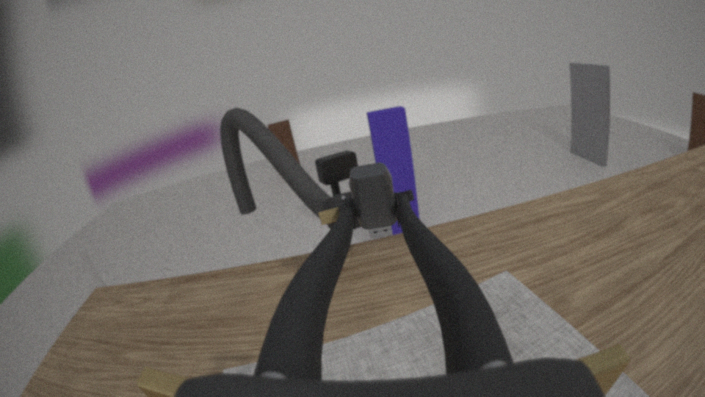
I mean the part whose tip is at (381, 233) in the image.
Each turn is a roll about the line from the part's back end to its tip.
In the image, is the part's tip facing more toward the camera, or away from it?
Away
